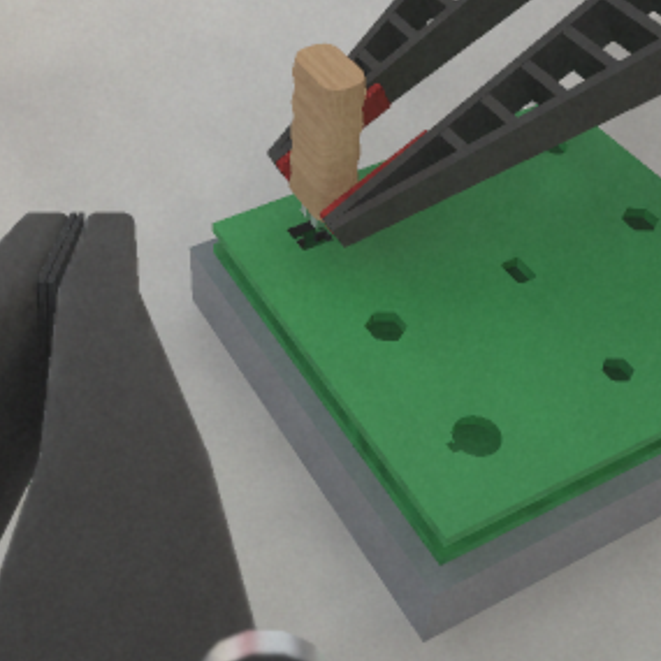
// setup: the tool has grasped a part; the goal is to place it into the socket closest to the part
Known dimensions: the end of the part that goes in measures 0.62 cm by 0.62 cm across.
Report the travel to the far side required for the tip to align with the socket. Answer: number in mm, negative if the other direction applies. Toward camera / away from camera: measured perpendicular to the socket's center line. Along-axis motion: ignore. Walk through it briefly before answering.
Tip at (320, 217), socket at (309, 234)
Gap along the axis ≈ 6.4 mm
Pushed straight in, it lands at (319, 239)
Its miss has a component of 4.7 px to the near side
Scale that way ≈ 3.22 px/mm
Offset = 4.7 / 3.22 = 1.5 mm
Final answer: +1.5

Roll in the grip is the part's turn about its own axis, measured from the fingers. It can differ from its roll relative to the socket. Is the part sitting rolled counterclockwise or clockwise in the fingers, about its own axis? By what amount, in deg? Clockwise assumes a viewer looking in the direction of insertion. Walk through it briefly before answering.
Across its tip, its midline runs from (309, 221) to (331, 213)
Square in the fingers, that would run from (309, 221) to (331, 213)
So it's rolled about 0°
Final answer: 0 deg

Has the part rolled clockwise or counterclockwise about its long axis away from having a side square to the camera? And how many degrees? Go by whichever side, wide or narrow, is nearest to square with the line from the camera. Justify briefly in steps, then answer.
Across its tip, its midline runs from (309, 221) to (331, 213)
Square to the camera, that would run from (308, 217) to (333, 218)
So it's rolled about 33° counterclockwise
Final answer: 33 deg counterclockwise

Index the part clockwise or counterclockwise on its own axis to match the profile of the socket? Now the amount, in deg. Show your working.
Across its tip, its midline runs from (309, 221) to (331, 213)
Matched to the socket, that would run from (309, 221) to (331, 213)
So it's rolled about 0°
Final answer: 0 deg

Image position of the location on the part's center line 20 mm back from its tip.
(325, 144)

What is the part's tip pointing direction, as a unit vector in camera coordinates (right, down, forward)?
[0.02, 0.72, 0.70]

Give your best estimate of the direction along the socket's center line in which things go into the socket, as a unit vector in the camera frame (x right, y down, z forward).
[0.02, 0.72, 0.70]

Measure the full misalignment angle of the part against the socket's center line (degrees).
0
